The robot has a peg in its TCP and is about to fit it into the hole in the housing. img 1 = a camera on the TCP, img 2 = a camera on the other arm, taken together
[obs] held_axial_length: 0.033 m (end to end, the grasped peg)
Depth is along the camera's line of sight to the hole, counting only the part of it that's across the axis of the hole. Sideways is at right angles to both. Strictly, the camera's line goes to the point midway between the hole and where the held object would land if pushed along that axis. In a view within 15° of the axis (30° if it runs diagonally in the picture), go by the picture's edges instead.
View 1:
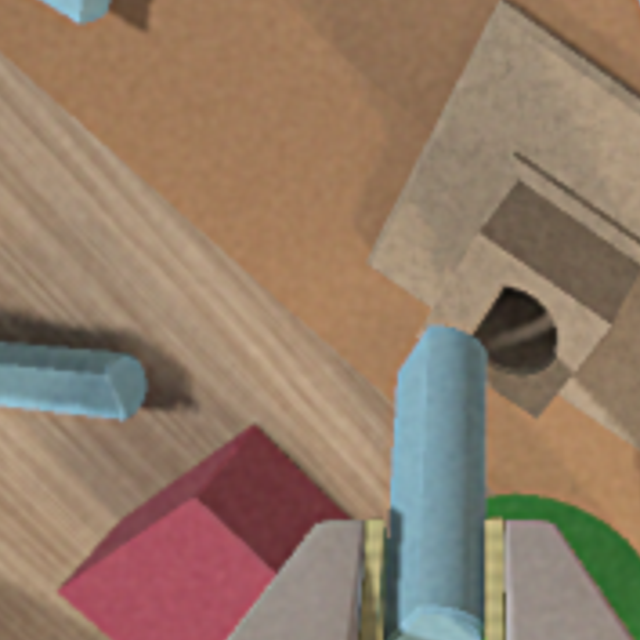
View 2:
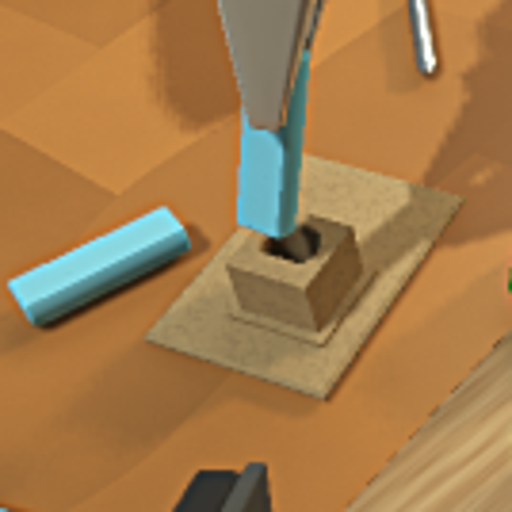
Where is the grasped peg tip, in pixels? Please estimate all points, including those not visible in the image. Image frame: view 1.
(438, 354)
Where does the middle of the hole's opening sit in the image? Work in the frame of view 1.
(509, 331)
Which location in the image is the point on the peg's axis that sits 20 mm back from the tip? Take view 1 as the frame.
(433, 517)
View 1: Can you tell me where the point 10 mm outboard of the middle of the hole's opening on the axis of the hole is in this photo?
(476, 383)
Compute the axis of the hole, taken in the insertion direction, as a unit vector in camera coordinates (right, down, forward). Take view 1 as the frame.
[0.36, -0.63, 0.69]
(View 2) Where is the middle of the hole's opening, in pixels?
(289, 244)
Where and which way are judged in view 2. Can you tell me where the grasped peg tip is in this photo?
(266, 227)
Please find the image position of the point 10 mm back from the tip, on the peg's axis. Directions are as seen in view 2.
(269, 175)
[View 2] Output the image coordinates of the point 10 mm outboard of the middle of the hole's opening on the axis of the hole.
(277, 205)
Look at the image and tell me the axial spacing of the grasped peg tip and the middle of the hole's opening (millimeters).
9.2
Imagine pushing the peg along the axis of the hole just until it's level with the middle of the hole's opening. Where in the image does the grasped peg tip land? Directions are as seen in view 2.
(277, 263)
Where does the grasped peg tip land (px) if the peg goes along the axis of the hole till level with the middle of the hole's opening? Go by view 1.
(470, 308)
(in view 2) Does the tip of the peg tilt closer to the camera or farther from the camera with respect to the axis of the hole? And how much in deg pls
16 deg closer
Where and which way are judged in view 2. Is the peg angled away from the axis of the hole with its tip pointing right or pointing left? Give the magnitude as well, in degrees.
19 deg left
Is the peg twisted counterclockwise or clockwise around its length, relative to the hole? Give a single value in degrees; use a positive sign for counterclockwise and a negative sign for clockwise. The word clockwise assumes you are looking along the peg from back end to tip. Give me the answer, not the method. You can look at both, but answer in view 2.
-1
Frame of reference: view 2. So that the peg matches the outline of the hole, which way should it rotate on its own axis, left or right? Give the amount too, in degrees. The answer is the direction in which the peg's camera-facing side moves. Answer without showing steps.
1 deg right
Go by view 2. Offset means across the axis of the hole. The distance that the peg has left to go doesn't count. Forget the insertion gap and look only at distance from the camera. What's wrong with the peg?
Too close to the camera.
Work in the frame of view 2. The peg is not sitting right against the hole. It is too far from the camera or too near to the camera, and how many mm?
Too near to the camera, by 3.9 mm.
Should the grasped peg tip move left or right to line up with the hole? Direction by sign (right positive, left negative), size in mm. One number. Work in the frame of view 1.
4.9
